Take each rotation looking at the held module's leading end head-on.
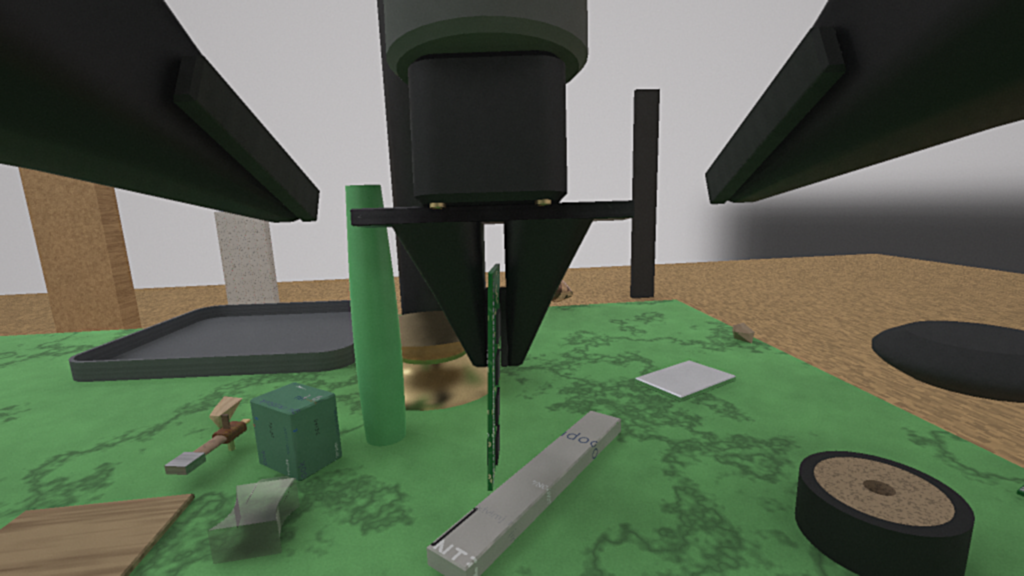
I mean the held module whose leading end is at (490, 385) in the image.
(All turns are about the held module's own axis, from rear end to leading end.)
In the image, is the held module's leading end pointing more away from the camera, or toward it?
toward
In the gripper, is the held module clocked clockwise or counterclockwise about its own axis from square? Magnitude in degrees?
2° clockwise
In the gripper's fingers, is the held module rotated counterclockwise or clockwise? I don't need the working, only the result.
clockwise
